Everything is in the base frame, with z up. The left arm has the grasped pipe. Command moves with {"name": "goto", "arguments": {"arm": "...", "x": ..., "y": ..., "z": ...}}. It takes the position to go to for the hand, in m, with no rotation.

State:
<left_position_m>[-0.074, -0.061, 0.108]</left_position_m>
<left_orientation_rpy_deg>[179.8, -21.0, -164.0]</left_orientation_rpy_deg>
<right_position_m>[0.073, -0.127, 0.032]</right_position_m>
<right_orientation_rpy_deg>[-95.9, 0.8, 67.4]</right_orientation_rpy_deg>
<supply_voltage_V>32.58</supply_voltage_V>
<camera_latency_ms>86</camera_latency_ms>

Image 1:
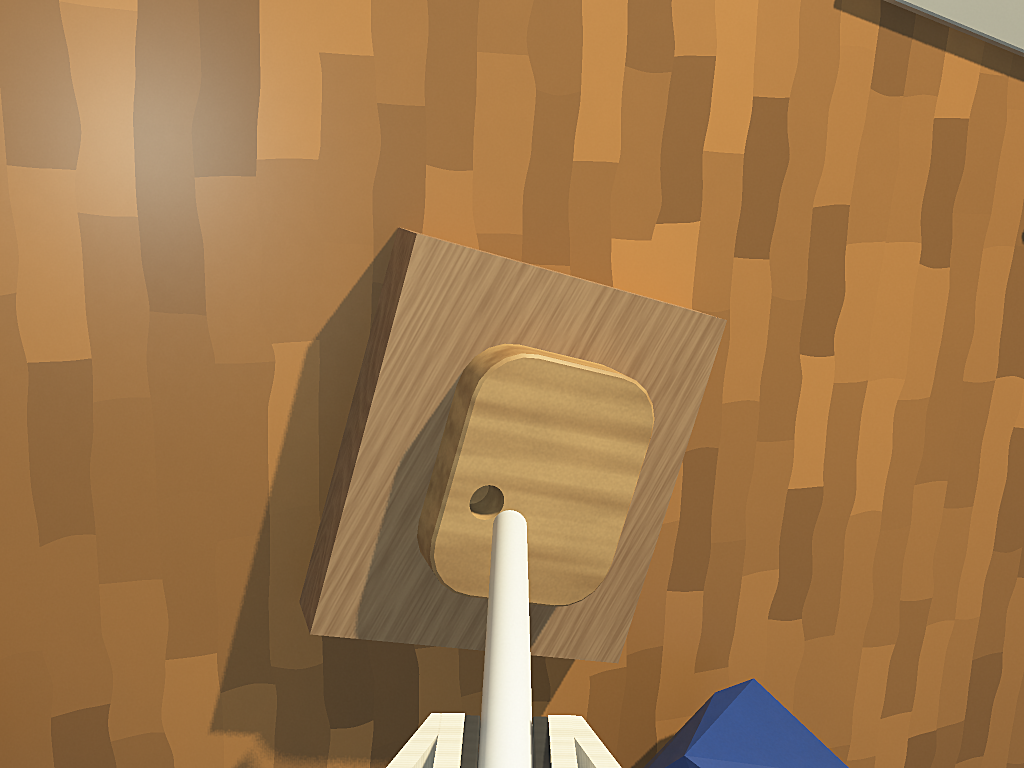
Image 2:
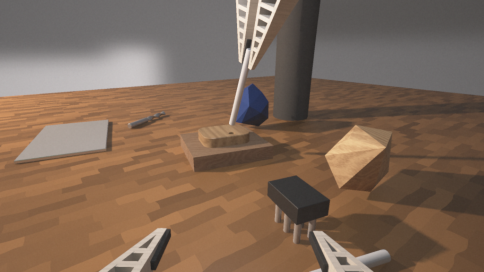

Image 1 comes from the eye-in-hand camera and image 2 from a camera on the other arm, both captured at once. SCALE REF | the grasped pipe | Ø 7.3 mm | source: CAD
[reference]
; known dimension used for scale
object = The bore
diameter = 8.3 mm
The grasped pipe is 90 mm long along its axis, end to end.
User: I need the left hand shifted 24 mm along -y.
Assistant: {"name": "goto", "arguments": {"arm": "left", "x": -0.074, "y": -0.085, "z": 0.108}}
